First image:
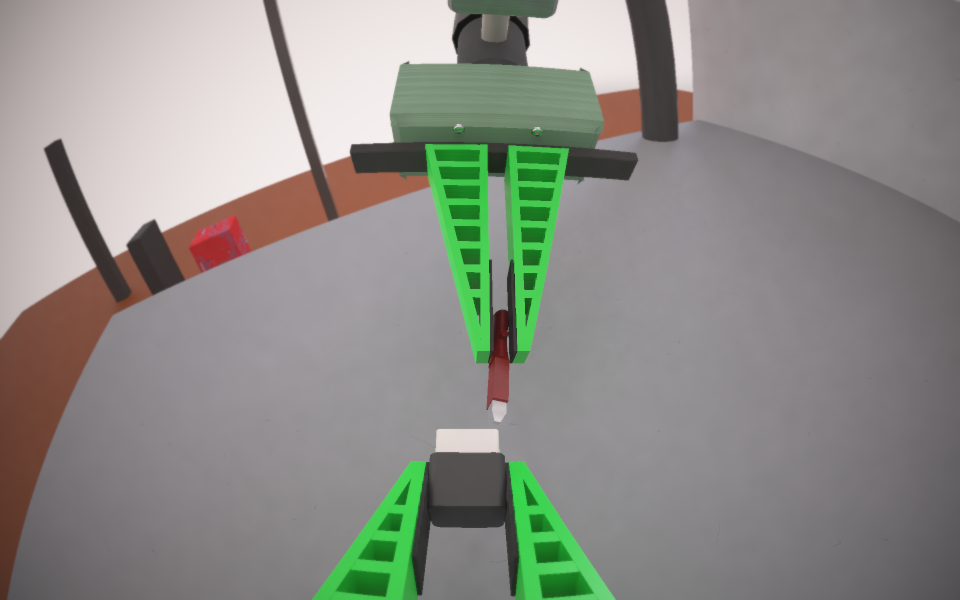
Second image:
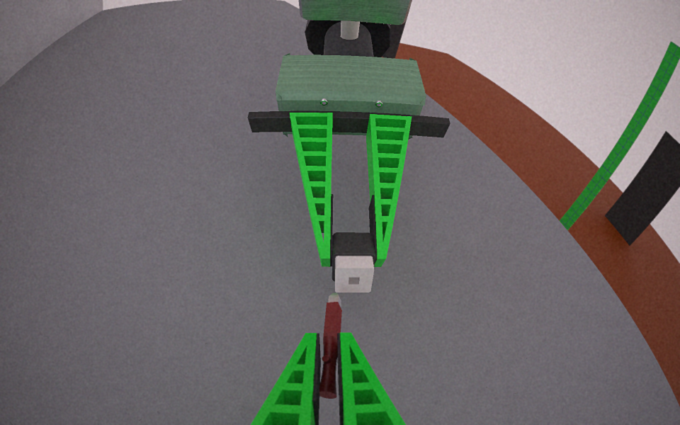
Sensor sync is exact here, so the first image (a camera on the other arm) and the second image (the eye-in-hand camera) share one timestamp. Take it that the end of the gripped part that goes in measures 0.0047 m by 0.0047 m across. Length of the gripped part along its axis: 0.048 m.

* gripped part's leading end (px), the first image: (496, 423)
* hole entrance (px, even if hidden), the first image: (468, 442)
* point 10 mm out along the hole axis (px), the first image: (468, 414)
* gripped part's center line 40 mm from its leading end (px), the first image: (500, 333)
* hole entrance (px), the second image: (353, 280)
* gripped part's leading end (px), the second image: (335, 293)
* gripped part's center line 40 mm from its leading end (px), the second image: (328, 376)
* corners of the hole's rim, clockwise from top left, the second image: (348, 277), (359, 277), (358, 284), (348, 284)
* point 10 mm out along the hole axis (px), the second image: (355, 297)
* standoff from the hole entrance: 7 mm
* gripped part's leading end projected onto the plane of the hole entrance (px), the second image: (335, 281)
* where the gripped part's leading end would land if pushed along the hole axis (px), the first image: (497, 444)
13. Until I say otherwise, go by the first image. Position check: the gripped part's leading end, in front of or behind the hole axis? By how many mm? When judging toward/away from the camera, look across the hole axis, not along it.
behind, 1 mm
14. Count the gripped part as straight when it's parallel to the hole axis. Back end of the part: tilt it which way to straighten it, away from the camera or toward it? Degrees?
Toward the camera, 4°
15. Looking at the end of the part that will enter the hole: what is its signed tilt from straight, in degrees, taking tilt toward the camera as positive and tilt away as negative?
4°
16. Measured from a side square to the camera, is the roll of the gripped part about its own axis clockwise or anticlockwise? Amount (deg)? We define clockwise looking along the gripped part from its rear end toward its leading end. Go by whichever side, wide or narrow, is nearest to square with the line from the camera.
Hard to tell from this view: probably between 11° clockwise and 21° anticlockwise. I'd look again from closer, or from another side.
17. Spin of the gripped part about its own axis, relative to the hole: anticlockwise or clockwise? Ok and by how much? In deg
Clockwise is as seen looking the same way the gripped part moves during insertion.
Unclear from this view: somewhere between 5° anticlockwise and 37° anticlockwise. A closer look or another angle would help.
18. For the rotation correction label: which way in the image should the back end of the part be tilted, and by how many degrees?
Left, 4°
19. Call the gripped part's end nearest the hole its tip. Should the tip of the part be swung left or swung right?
It should be swung right.
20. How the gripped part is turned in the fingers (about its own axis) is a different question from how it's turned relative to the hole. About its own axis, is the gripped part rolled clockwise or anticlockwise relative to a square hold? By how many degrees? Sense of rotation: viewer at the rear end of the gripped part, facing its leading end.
Hard to tell from this view: somewhere between 6° anticlockwise and 37° anticlockwise. A closer look or another angle would help.
